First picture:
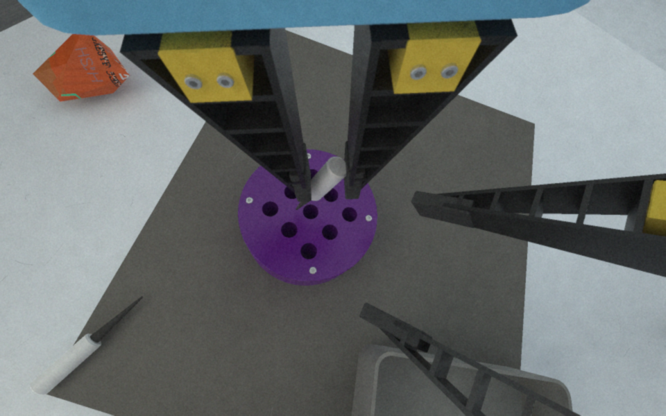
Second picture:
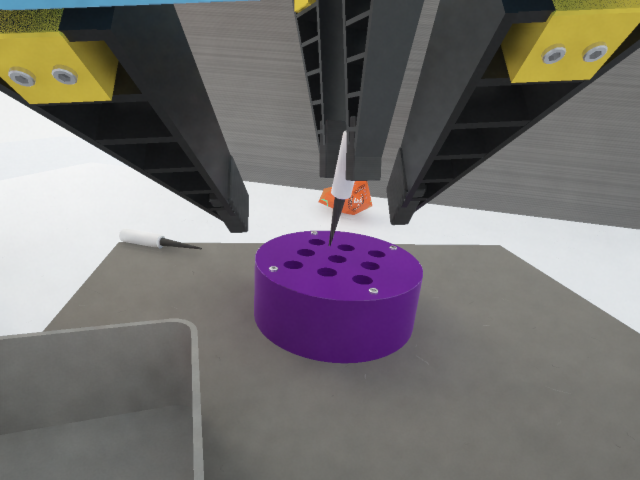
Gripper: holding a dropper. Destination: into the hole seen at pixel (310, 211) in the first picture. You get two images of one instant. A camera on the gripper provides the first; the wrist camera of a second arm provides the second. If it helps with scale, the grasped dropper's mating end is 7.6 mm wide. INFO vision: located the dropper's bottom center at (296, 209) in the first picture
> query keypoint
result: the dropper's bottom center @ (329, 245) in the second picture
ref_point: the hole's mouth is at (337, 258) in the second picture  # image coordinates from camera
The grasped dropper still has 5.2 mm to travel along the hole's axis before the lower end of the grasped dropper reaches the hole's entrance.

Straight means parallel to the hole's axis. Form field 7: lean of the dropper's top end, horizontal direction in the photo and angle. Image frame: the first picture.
Right, 14°
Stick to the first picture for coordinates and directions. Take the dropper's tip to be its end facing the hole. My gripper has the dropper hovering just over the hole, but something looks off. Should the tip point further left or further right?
Further right.
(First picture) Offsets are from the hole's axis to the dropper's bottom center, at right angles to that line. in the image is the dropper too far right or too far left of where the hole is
too far left
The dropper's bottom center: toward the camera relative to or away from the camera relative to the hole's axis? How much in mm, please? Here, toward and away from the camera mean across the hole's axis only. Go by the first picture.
toward, 1.9 mm
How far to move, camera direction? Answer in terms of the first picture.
1.9 mm away from the camera.
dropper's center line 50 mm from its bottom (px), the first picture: (318, 186)
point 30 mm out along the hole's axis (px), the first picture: (314, 198)
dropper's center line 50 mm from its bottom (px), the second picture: (344, 180)
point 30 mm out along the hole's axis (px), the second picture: (341, 216)
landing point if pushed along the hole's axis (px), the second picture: (328, 252)
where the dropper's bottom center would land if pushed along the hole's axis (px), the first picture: (296, 211)
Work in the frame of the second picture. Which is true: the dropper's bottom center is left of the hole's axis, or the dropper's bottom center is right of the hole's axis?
left
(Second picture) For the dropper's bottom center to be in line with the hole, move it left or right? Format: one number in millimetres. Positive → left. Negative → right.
-6.1
